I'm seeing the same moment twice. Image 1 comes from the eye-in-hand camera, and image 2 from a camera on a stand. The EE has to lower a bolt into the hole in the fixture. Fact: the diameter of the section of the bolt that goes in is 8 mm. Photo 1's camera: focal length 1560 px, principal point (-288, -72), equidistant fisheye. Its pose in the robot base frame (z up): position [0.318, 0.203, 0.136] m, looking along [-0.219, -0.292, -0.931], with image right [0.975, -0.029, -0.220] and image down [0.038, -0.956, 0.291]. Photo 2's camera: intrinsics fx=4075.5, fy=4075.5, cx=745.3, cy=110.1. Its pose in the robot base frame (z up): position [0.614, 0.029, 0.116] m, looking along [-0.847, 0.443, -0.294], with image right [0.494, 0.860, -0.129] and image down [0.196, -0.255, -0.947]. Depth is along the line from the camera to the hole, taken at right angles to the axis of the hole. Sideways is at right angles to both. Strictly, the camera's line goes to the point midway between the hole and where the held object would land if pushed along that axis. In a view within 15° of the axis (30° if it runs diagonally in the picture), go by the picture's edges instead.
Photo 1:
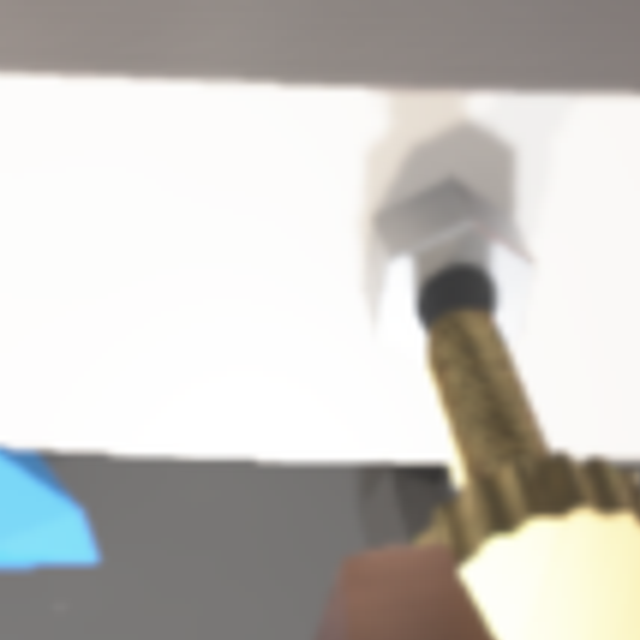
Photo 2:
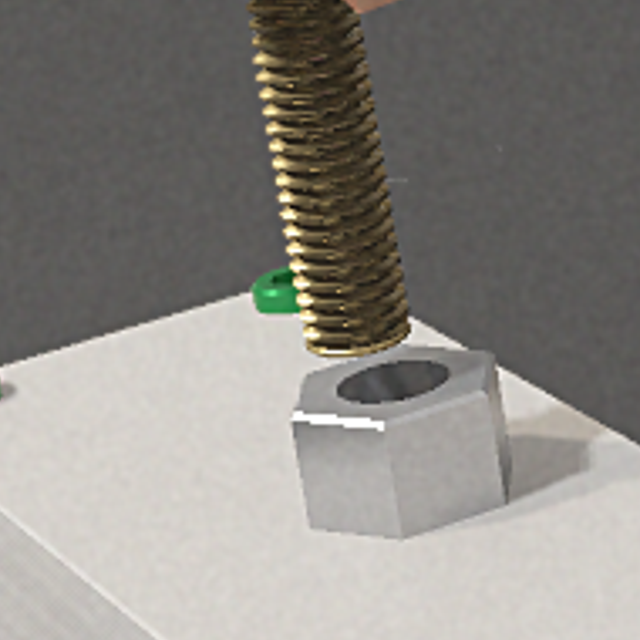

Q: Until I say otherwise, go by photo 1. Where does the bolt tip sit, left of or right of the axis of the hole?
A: left

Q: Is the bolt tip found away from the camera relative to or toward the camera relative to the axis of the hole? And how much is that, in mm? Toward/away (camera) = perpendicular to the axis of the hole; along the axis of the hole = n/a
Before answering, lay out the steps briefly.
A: Photo 1: leading end at (461, 345), hole at (456, 303)
Photo 2: leading end at (358, 339), hole at (393, 381)
Let g be the gap along the axis, d the offset away from photo 1's camera, and s the offset to the right in photo 1
s ≈ -1.0 mm
In photo 1 it looks 3.7 mm out along the axis: 0.55 g + 0.83 d = 3.7
In photo 2 it looks 3.4 mm out along the axis: 0.94 g - 0.26 d - 0.22 s = 3.4
Solving: g = 3.9 mm, d = 1.9 mm
Answer: away, 1.9 mm
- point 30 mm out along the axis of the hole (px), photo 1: (531, 507)
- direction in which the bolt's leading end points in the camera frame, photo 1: [0.22, -0.29, 0.93]
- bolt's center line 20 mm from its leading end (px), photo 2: (314, 74)
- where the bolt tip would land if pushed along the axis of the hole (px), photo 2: (367, 389)
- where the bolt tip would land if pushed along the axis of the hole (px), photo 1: (453, 323)
